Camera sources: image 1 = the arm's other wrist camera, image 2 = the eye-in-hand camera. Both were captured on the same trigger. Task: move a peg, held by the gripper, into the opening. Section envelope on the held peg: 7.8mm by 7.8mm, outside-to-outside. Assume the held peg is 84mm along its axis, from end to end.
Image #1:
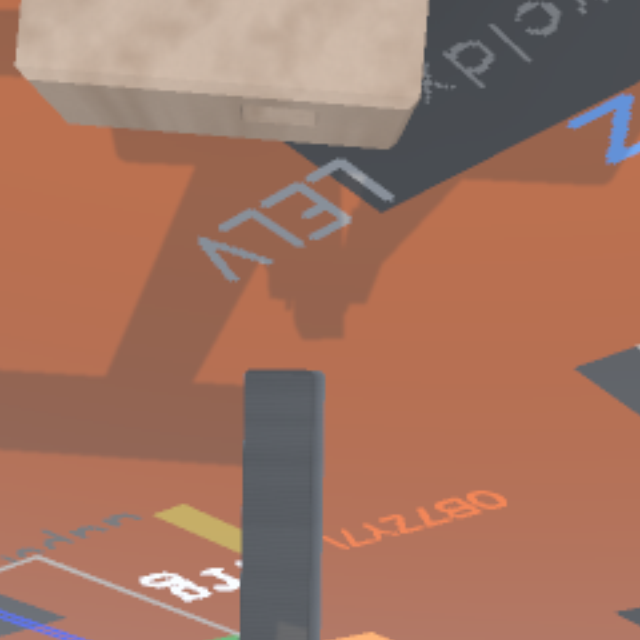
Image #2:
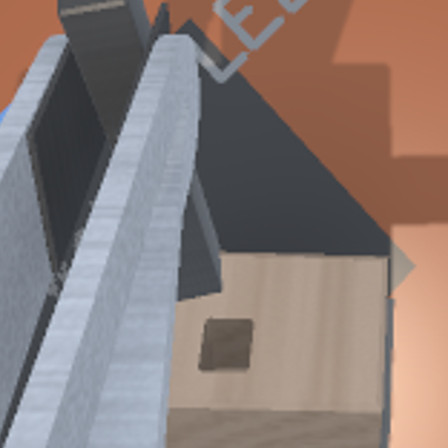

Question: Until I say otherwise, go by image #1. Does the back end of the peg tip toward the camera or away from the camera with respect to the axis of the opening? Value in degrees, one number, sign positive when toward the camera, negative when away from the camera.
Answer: 1.2
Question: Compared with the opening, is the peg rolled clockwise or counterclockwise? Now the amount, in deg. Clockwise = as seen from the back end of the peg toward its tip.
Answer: Counterclockwise, 12.2°
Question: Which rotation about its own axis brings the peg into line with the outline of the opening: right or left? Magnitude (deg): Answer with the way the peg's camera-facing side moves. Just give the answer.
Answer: Right, 12.2°
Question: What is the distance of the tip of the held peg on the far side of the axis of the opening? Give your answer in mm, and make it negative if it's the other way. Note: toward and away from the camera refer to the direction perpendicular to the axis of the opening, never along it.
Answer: 0.4
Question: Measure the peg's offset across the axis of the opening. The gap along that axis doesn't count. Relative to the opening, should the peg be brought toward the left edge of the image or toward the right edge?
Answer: It should be brought toward the left edge.
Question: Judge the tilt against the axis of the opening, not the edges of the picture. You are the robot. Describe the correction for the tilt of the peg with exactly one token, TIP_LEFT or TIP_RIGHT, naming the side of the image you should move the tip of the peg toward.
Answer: TIP_RIGHT
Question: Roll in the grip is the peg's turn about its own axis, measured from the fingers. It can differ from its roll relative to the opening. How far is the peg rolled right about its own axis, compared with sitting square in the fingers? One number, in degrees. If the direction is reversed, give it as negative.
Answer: -12.2
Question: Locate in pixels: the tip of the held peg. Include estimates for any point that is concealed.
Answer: (285, 369)
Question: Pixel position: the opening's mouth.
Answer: (279, 116)
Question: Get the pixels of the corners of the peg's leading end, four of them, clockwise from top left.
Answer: (248, 368), (309, 370), (321, 370), (263, 369)
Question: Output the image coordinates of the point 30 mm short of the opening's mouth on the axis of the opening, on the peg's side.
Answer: (256, 377)
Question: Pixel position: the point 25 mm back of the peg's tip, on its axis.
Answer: (281, 590)
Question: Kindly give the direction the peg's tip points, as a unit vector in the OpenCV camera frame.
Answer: [0.02, -1.00, 0.04]
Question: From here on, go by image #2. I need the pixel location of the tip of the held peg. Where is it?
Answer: (197, 273)
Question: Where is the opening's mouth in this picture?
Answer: (226, 344)
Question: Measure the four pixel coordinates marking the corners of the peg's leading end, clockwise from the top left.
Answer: (174, 256), (217, 247), (220, 290), (176, 300)
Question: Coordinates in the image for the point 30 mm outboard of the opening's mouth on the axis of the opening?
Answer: (216, 273)
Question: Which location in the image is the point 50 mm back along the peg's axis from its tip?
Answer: (143, 123)
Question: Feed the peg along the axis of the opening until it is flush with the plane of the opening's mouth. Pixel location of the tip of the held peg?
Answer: (208, 341)
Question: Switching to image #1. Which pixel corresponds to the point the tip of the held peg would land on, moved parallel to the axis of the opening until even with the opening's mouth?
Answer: (307, 119)
